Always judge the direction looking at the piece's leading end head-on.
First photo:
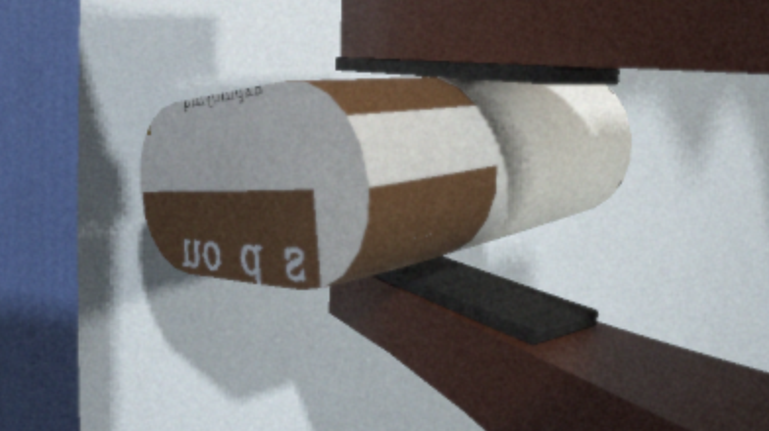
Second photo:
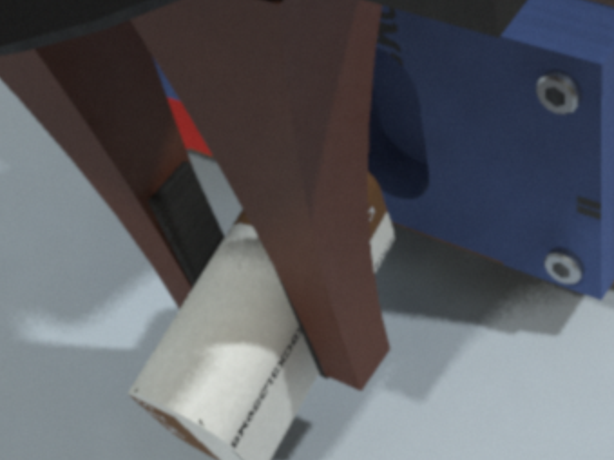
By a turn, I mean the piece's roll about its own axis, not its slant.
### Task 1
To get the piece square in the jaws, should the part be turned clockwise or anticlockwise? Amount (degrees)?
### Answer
10 degrees clockwise
